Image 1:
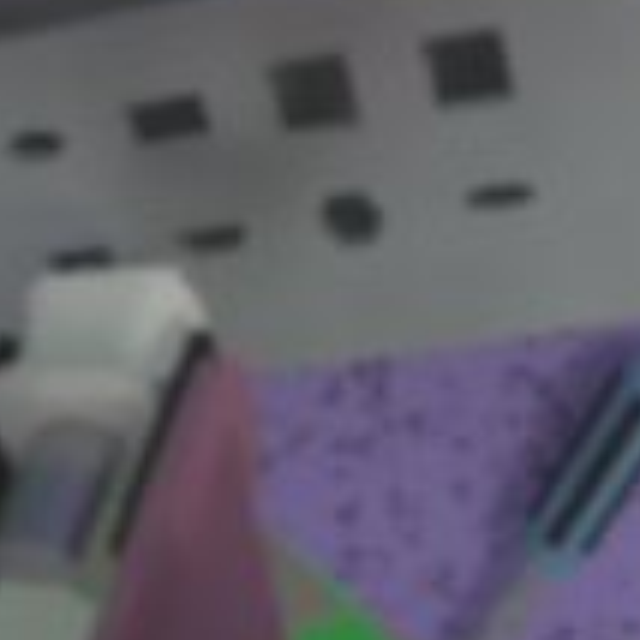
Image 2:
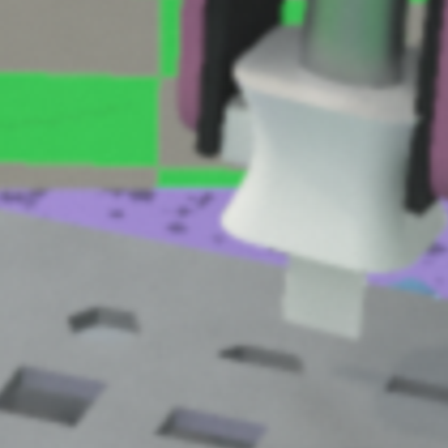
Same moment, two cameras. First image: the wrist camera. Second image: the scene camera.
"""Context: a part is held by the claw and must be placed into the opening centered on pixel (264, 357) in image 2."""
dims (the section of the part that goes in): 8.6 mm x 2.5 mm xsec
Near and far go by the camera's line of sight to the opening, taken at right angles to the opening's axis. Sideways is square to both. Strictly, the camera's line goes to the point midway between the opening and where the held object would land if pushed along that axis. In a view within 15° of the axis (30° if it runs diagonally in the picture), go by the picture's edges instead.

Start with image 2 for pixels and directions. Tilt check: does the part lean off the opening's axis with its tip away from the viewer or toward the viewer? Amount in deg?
toward, 1°
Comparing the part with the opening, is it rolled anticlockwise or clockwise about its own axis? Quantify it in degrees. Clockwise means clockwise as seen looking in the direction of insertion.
clockwise, 3°
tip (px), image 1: [154, 275]
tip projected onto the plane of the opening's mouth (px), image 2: [322, 368]
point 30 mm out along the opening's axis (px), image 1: [146, 402]
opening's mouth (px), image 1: [210, 242]
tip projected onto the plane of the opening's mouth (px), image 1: [164, 251]
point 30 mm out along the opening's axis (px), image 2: [276, 98]
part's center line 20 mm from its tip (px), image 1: [103, 385]
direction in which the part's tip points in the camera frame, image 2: [-0.08, 0.87, 0.49]
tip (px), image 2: [325, 325]
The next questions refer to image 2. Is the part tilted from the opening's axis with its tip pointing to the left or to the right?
left
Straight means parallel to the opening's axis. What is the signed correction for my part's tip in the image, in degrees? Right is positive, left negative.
2°
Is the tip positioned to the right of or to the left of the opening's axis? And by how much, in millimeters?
right, 6.1 mm
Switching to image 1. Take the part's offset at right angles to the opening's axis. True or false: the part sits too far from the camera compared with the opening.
True
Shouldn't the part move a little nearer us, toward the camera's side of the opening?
Yes
